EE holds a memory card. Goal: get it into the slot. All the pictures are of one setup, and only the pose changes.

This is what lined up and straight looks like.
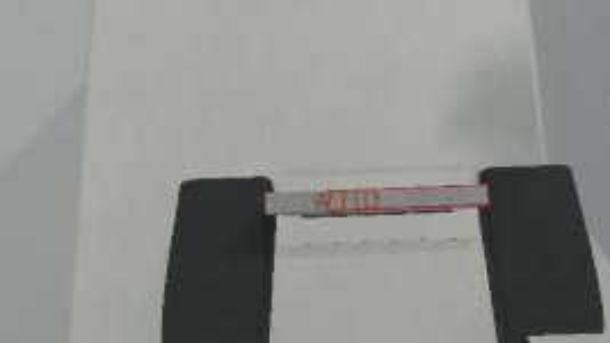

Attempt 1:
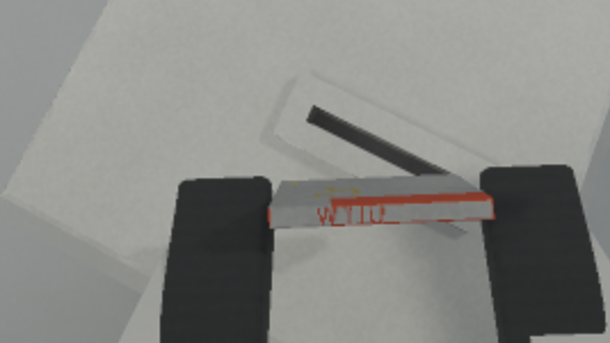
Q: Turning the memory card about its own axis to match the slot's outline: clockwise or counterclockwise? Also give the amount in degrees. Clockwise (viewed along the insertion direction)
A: 27° clockwise
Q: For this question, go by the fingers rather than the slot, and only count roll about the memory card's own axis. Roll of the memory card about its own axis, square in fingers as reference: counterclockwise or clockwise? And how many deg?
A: 0°
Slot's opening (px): (384, 150)
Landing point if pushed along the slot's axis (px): (368, 185)

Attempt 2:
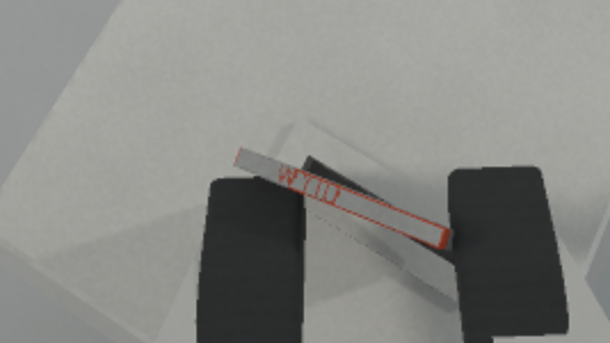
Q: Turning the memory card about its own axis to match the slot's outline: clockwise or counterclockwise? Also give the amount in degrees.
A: 9° clockwise
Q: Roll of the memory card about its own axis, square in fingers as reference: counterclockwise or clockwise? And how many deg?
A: 22° clockwise
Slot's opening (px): (380, 209)
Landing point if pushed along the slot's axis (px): (380, 210)

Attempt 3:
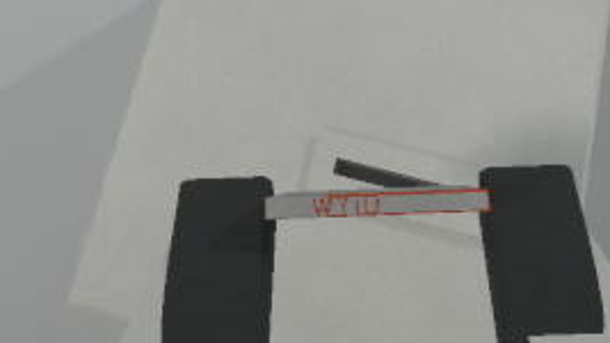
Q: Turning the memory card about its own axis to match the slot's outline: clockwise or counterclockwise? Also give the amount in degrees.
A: 16° clockwise
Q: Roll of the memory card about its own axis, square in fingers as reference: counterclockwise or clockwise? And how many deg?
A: 0°
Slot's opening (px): (408, 184)
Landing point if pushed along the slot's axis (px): (376, 200)

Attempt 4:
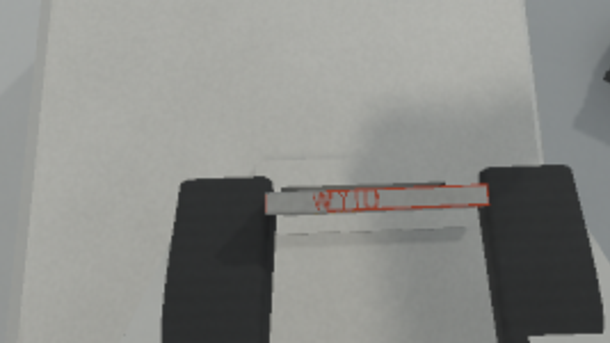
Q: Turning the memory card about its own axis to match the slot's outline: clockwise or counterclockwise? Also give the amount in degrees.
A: 0°
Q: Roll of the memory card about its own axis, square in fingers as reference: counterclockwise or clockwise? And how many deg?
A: 0°
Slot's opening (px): (364, 193)
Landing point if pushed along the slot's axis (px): (367, 210)

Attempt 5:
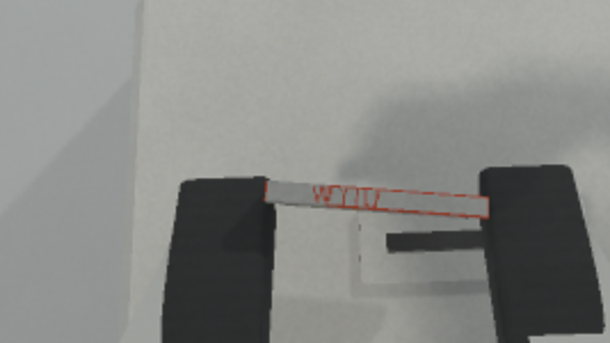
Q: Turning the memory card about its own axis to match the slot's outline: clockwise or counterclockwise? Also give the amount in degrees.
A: 6° counterclockwise
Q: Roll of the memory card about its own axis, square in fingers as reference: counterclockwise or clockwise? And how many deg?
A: 6° clockwise
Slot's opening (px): (473, 239)
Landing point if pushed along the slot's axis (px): (376, 204)

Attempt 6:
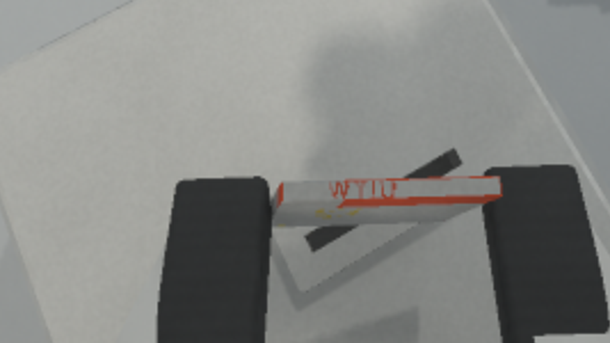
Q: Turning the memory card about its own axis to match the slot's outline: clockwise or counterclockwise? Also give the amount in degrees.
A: 26° counterclockwise
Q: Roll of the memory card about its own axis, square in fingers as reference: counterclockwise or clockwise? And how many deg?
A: 0°
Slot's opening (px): (384, 199)
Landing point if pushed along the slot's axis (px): (353, 217)

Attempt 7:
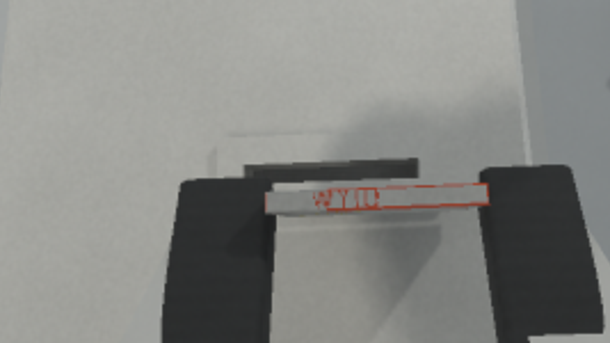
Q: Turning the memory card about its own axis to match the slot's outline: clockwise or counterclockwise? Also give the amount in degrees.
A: 0°
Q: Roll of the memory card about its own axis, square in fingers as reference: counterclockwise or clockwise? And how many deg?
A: 0°
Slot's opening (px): (331, 171)
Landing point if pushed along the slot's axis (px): (376, 205)
